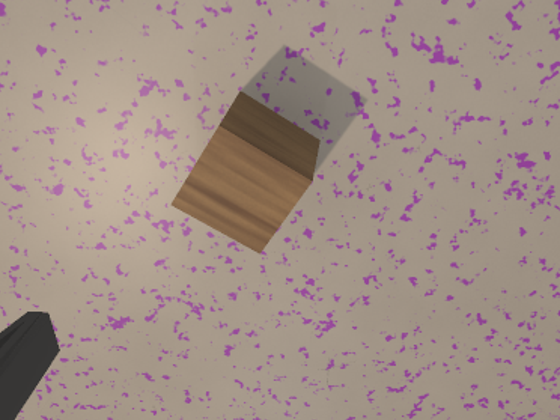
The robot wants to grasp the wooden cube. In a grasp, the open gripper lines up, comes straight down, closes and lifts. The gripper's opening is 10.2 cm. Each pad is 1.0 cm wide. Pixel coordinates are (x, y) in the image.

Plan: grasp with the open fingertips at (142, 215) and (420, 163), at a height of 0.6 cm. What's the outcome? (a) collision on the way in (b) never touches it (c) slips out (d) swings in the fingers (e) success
c
